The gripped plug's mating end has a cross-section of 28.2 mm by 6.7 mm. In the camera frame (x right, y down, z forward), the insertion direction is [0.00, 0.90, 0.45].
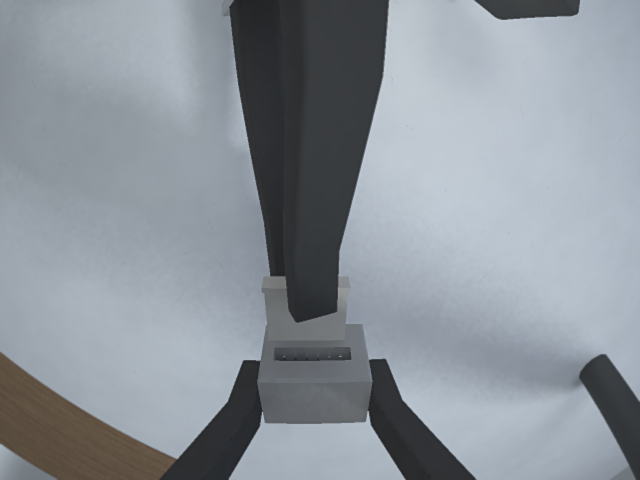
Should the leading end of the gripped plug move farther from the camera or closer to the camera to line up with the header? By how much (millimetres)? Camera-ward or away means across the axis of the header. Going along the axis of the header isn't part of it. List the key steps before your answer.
Leading end at (306, 335), header at (312, 354)
Gap along the axis ≈ 3.8 mm
Pushed straight in, it lands at (306, 342)
Its miss has a component of 11.8 px farther from the camera
Scale that way ≈ 1.8 px/mm
Offset = 11.8 / 1.8 = 6.6 mm
Final answer: 6.6 mm closer
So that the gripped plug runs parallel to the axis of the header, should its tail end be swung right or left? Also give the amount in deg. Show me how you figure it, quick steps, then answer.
Leading end at (306, 335)
10 mm back along its center line: (306, 314)
If it were straight, that would be at (305, 314)
The difference has a component of 0.3 px right
At about 2.76 px/mm, that's 0.3 / 2.76 = 0.1 mm
Its tail end leans asin(0.1 / 10) = 1° that way, so its leading end points left
Final answer: 1° left
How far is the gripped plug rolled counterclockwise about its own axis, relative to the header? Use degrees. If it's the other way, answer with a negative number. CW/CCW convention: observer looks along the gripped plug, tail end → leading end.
1
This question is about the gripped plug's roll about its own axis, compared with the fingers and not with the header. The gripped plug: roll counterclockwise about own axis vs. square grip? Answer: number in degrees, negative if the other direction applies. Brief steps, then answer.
Across its leading end, its midline runs from (269, 334) to (343, 334)
Square in the fingers, that would run from (270, 344) to (340, 326)
So it's rolled about 21° clockwise
Final answer: -21
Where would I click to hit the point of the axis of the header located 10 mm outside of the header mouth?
(312, 334)
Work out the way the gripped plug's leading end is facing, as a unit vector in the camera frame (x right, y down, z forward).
[-0.01, 0.89, 0.46]
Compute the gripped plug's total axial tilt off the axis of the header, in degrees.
1
